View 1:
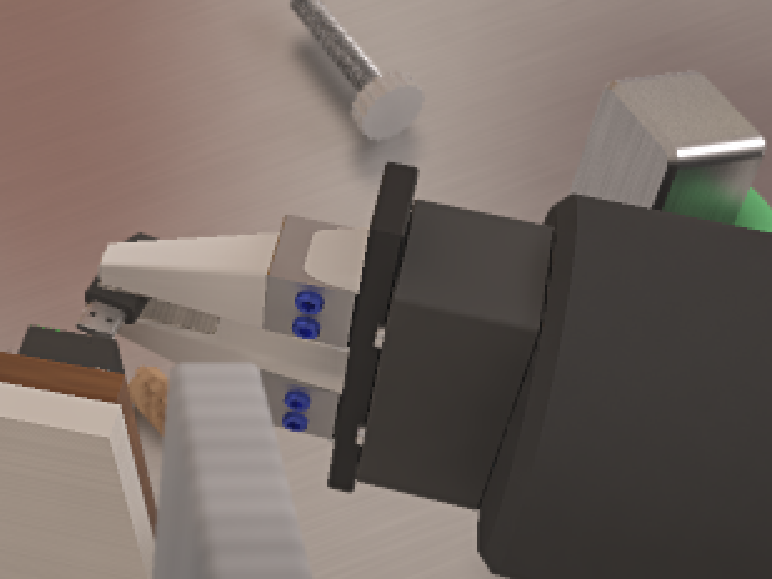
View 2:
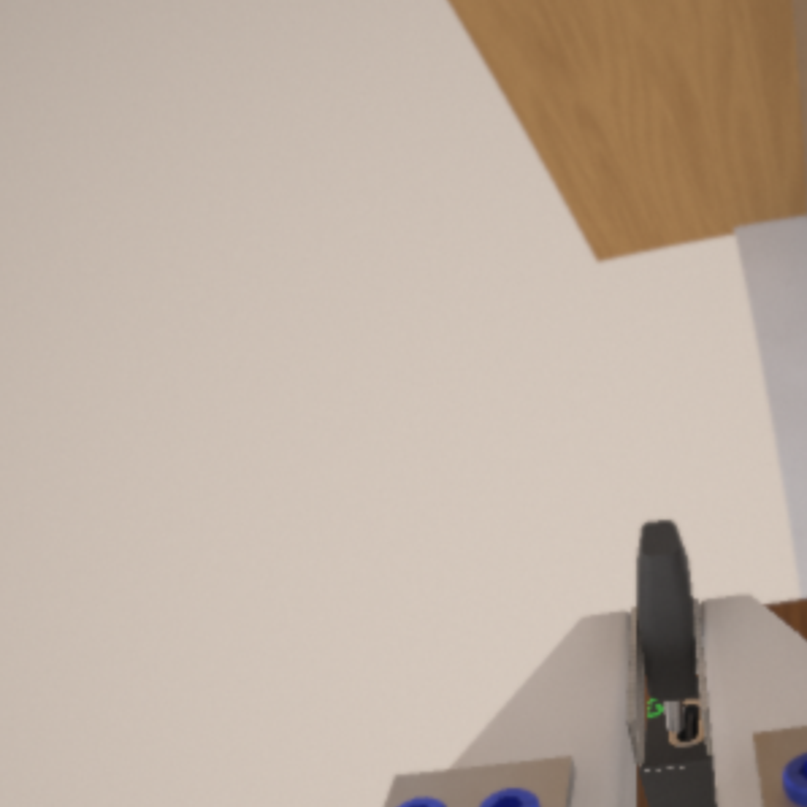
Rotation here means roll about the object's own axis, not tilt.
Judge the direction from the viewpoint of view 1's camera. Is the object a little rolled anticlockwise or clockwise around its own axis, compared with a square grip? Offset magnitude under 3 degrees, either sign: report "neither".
neither
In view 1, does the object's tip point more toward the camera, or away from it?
Toward
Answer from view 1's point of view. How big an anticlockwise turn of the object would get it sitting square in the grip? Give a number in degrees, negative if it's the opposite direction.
0.0
